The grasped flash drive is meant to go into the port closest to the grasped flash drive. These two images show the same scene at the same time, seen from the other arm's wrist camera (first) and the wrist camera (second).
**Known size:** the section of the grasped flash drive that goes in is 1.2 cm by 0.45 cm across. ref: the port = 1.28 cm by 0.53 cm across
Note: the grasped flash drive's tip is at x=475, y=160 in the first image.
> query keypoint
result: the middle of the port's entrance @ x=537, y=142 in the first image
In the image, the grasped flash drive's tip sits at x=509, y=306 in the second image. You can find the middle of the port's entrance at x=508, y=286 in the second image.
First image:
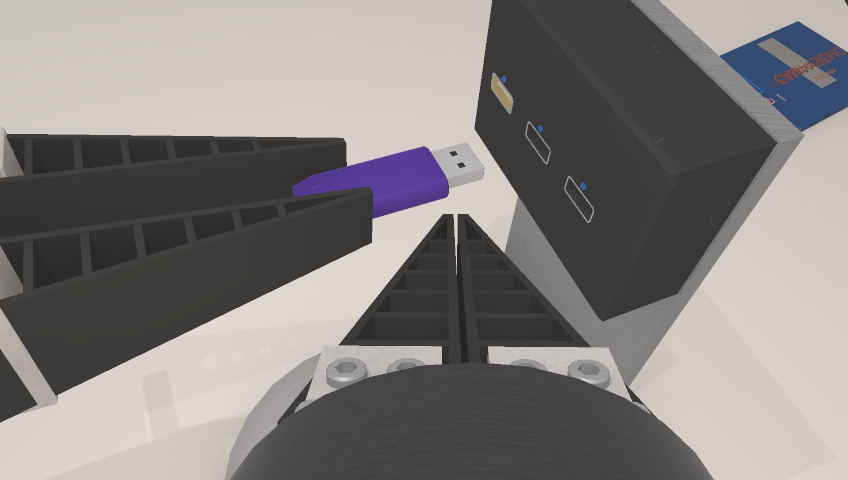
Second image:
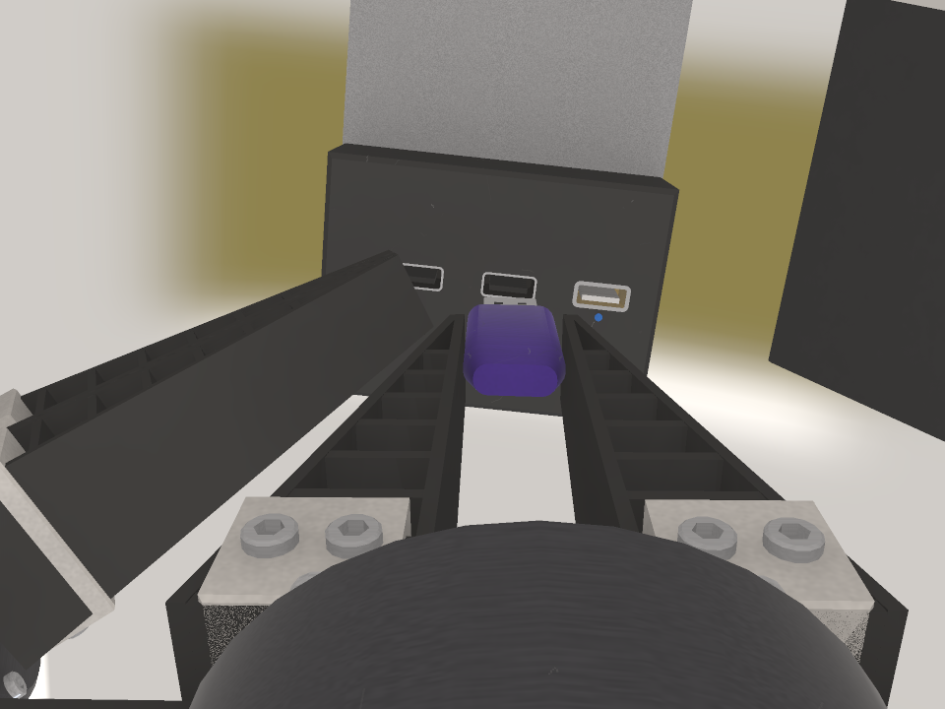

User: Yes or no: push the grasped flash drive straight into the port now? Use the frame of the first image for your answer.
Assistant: No. Turn the grasped flash drive 5° clockwise, as seen from its back end. Then push it straight in.
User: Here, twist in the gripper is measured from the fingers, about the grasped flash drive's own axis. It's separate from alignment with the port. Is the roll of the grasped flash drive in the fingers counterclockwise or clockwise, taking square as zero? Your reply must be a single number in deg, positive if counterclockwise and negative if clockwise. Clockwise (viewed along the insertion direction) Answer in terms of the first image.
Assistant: -2
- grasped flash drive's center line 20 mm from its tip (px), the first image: x=410, y=178
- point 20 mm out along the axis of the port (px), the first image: x=476, y=159
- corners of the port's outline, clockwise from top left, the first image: x=529, y=122, x=550, y=150, x=546, y=163, x=526, y=135
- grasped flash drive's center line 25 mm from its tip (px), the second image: x=511, y=337
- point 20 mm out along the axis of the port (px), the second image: x=510, y=306
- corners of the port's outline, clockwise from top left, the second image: x=484, y=273, x=535, y=279, x=532, y=299, x=482, y=294
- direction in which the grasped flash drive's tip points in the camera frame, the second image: [0.02, -0.30, 0.95]
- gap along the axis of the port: 21 mm
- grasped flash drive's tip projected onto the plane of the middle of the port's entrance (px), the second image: x=508, y=286
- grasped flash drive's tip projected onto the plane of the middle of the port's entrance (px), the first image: x=537, y=143
